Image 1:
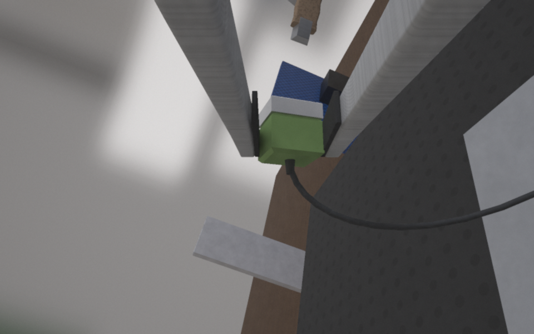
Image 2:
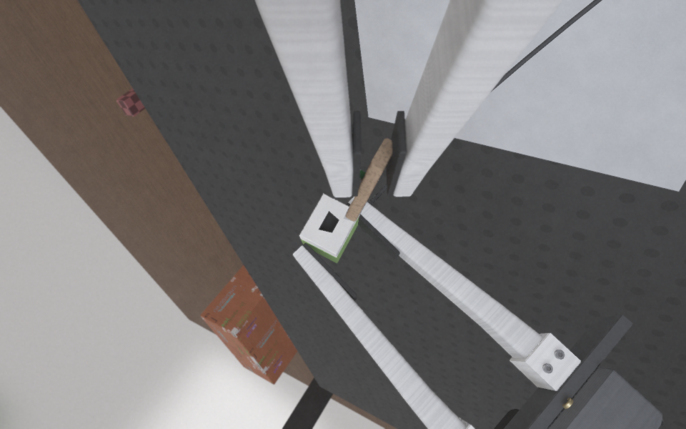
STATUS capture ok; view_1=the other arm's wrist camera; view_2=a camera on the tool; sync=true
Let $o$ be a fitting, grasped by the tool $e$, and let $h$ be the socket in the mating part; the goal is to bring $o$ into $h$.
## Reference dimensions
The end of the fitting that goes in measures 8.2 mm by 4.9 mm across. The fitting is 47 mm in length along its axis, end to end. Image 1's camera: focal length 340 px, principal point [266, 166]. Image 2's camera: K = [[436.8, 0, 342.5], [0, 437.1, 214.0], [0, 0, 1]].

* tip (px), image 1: [300, 40]
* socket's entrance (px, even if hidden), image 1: [289, 108]
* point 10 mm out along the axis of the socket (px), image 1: [289, 88]
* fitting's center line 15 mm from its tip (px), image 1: [307, 11]
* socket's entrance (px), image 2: [329, 223]
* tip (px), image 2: [353, 213]
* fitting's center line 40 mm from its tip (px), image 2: [378, 165]
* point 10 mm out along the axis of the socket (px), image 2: [328, 217]
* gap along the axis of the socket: 28.0 mm
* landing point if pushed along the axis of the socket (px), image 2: [352, 231]
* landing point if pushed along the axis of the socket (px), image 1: [302, 98]
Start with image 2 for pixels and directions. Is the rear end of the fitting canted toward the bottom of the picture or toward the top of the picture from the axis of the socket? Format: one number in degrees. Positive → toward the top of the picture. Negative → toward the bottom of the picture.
6
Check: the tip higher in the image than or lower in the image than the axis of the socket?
lower
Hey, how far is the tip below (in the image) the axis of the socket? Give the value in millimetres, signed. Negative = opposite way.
3.8
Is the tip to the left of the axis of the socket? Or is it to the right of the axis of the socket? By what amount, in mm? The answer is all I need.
right, 10.4 mm
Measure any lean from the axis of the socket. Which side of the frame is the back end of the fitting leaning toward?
Right
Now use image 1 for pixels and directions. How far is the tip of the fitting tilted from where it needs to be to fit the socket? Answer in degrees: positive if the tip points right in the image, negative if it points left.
-12°
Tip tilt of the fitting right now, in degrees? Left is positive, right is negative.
+12°
